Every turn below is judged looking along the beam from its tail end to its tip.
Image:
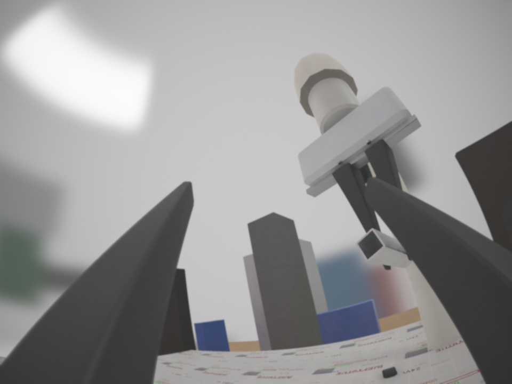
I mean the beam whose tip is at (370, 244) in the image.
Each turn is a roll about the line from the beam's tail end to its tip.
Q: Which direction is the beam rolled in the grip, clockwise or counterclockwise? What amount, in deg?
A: Clockwise, 18°

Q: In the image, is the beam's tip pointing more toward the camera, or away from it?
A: Toward

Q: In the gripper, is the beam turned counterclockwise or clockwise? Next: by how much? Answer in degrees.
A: Clockwise, 18°
